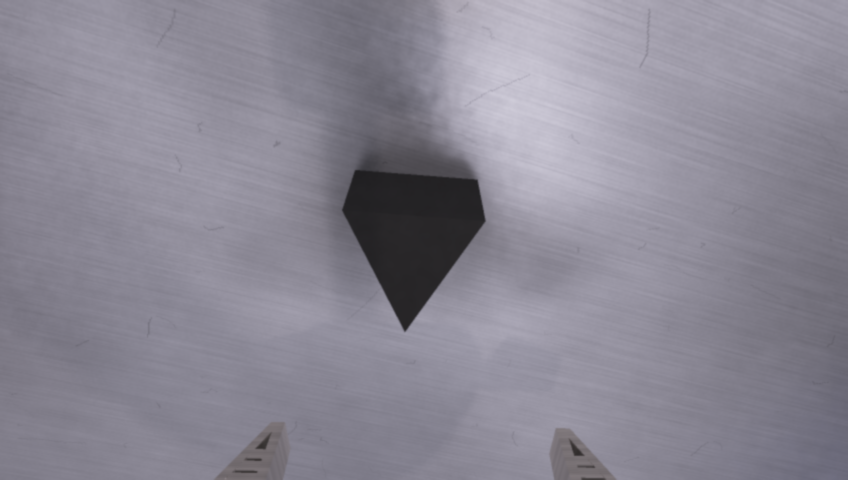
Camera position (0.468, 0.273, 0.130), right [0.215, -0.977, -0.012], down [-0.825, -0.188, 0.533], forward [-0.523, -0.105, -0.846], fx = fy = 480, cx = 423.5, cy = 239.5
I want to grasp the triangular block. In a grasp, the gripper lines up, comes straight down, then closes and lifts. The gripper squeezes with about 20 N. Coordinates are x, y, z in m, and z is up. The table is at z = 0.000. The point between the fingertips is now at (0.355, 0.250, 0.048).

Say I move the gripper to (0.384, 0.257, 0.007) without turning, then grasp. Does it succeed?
Yes

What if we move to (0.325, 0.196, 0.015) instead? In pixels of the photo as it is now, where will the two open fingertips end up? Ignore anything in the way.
(450, 427) and (642, 431)
